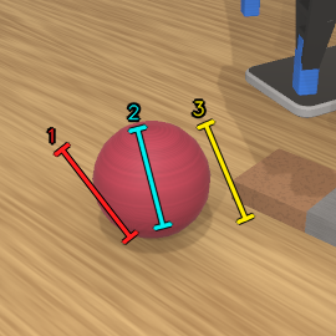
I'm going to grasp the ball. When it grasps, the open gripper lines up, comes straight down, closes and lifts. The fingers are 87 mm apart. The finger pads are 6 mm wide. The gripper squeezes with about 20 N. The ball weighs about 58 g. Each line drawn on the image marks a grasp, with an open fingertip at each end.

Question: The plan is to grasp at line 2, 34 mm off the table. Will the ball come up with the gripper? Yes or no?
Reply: Yes
